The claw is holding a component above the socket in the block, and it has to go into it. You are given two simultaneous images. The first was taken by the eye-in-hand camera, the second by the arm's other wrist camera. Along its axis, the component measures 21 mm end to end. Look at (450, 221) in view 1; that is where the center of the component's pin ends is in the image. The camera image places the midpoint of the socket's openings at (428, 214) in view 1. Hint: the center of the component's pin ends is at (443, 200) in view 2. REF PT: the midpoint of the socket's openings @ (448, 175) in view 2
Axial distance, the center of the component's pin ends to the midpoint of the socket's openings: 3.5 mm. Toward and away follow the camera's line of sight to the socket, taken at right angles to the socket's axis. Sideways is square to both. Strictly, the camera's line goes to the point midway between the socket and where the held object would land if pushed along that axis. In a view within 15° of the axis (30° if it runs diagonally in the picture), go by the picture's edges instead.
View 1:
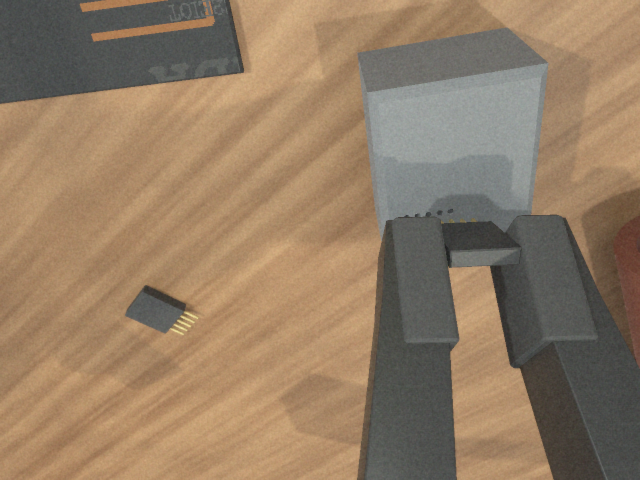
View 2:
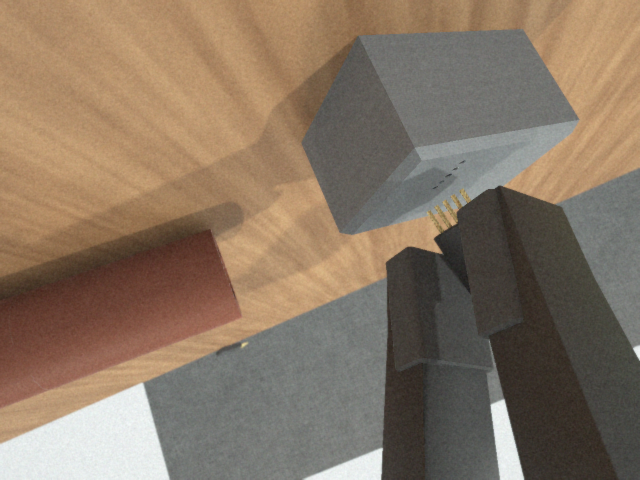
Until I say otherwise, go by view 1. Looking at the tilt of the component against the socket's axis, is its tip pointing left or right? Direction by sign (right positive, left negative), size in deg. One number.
-9
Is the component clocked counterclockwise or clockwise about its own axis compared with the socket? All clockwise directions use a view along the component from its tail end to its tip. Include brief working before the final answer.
Across its tip, its midline runs from (426, 222) to (474, 220)
Matched to the socket, that would run from (426, 225) to (474, 216)
So it's rolled about 9° clockwise
Answer: Clockwise
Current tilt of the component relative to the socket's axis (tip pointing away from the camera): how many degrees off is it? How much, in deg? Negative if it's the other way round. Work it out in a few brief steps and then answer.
Tip at (450, 221)
20 mm back along its center line: (484, 256)
If it were straight, that would be at (473, 280)
The difference has a component of 17.0 px toward the camera
At about 3.76 px/mm, that's 17.0 / 3.76 = 4.5 mm
Its tail end leans asin(4.5 / 20) = 13° that way, so its tip points away from the camera
Answer: 13
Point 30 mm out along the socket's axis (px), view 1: (459, 306)
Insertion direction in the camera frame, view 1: [-0.02, -0.61, 0.79]
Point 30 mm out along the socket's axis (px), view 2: (517, 309)
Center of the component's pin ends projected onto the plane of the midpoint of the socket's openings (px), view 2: (436, 186)
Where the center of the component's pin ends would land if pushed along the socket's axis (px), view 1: (447, 212)
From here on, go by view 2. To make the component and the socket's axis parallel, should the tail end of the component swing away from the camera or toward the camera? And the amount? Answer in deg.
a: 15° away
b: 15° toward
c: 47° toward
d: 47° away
b
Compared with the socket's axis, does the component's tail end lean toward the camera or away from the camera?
Away
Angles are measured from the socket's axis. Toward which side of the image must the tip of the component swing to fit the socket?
Right
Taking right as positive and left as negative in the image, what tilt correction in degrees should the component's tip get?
7°
